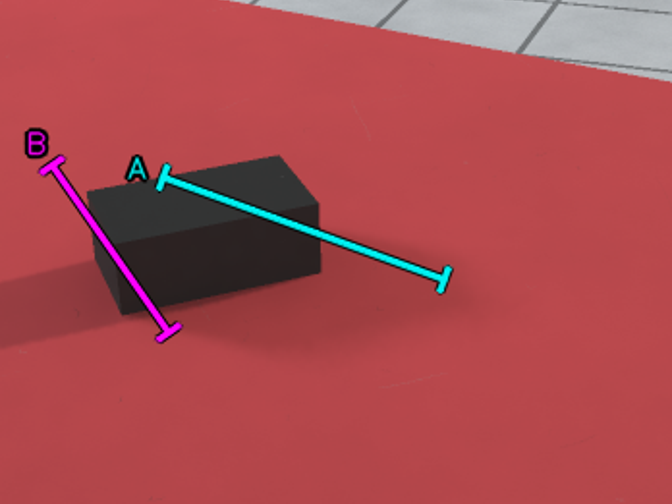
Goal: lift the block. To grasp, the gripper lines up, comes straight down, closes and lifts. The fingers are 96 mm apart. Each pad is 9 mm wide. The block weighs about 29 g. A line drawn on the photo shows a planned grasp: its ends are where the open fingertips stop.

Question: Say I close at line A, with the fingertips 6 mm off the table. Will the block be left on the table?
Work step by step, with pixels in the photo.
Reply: Open fingertips: (163, 177) and (444, 279)
Way in: clear.
The fingers overlap it by 14 mm from their tips.
They only catch its edge, so the first finger pushes it aside.
Answer: Yes
